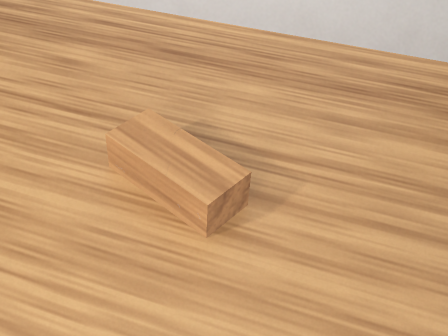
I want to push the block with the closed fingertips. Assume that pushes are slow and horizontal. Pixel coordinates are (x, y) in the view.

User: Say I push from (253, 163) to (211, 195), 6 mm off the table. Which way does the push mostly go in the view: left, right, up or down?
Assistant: left

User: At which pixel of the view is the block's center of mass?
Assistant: (175, 168)

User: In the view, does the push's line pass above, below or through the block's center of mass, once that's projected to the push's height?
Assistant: Below it

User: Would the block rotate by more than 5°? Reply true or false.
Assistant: true
